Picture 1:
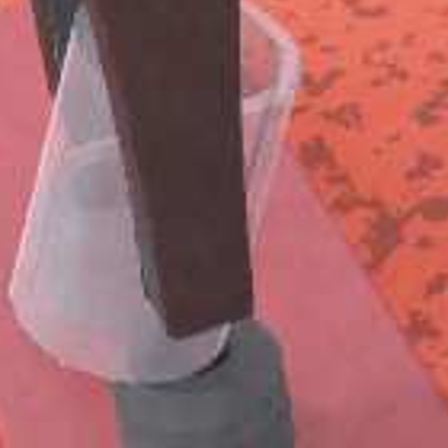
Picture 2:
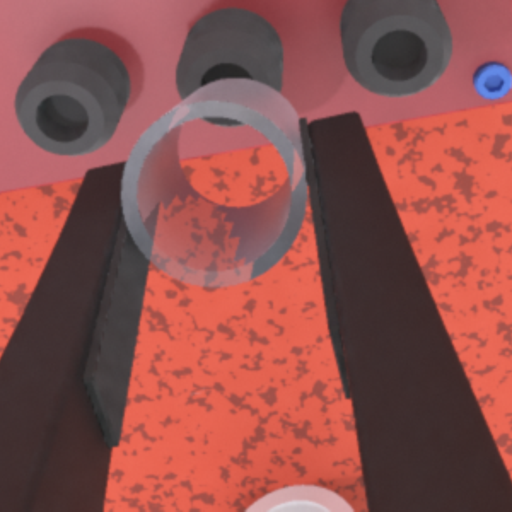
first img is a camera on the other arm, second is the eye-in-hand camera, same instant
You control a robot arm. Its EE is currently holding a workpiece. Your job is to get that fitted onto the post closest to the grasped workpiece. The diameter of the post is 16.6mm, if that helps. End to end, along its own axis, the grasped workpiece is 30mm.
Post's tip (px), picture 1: (192, 345)
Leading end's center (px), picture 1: (118, 309)
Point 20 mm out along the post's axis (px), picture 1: (161, 180)
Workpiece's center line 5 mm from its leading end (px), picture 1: (129, 267)
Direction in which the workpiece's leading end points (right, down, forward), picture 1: [-0.23, 0.87, 0.44]
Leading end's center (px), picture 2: (236, 148)
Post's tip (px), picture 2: (227, 87)
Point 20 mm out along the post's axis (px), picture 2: (214, 156)
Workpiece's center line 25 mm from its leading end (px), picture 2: (218, 184)
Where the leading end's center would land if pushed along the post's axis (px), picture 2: (239, 123)
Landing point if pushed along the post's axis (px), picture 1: (130, 369)
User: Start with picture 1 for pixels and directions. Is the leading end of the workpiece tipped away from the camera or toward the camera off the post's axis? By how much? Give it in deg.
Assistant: 0 deg
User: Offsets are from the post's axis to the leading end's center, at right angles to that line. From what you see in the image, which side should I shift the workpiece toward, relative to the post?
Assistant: The right
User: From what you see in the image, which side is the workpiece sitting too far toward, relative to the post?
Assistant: The left
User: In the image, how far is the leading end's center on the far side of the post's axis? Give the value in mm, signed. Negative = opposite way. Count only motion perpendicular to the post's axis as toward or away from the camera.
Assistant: -1.6
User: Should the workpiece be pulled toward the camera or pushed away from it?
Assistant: pushed
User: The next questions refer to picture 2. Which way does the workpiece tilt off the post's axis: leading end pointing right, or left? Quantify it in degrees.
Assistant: Right, 4 deg
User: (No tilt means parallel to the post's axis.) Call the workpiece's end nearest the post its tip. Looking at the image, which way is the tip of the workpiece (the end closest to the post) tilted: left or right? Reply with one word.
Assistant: right
